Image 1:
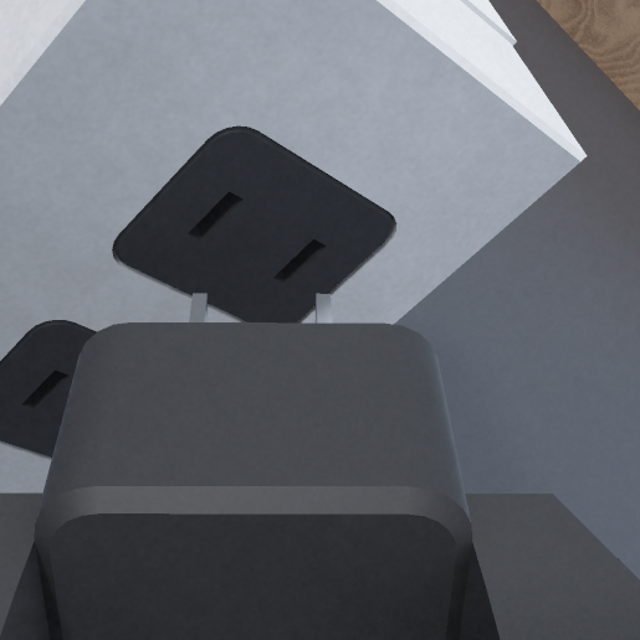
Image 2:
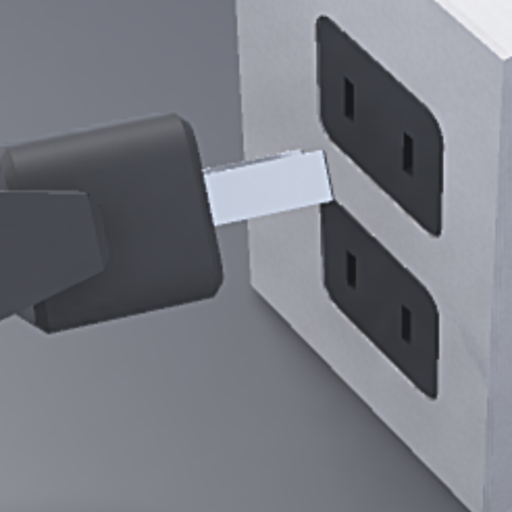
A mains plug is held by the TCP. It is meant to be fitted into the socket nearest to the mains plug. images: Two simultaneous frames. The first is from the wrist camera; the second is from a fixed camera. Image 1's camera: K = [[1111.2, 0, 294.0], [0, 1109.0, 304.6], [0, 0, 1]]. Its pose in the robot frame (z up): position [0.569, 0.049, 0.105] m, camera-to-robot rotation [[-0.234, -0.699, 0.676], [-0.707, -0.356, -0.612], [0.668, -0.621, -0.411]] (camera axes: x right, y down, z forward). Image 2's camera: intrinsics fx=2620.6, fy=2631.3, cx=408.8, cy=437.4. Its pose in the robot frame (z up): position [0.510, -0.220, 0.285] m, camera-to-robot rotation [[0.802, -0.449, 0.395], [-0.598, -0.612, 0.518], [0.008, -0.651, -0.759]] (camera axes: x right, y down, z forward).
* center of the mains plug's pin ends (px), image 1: [261, 316]
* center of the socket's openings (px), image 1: [258, 240]
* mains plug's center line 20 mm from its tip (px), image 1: [258, 439]
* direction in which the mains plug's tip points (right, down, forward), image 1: [-0.01, -0.54, 0.84]
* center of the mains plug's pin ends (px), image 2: [317, 173]
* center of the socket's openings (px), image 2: [378, 127]
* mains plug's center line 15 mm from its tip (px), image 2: [203, 198]
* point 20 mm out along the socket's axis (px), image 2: [249, 192]
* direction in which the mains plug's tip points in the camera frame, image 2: [0.95, -0.22, 0.22]
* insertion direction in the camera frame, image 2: [0.80, -0.45, 0.39]
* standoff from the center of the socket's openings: 10 mm
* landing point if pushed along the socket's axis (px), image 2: [378, 143]
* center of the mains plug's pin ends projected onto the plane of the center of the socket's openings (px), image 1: [243, 255]
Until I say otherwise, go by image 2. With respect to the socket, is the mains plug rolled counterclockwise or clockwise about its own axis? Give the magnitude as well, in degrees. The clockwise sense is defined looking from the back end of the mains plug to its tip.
41 degrees counterclockwise
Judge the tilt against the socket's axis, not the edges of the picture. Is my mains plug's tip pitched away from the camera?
No.
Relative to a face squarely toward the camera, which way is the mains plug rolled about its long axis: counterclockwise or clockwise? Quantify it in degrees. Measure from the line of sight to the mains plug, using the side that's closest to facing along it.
3 degrees clockwise
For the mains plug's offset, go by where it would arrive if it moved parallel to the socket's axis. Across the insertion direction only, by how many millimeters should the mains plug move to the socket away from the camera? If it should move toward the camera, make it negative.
-2 mm
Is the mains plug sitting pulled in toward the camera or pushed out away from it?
Pushed out away from the camera, 2 mm.
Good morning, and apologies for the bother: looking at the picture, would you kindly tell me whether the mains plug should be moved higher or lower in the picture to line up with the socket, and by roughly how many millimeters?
Higher, by 2 mm
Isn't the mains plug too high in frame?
No
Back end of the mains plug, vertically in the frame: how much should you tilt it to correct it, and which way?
14°, down
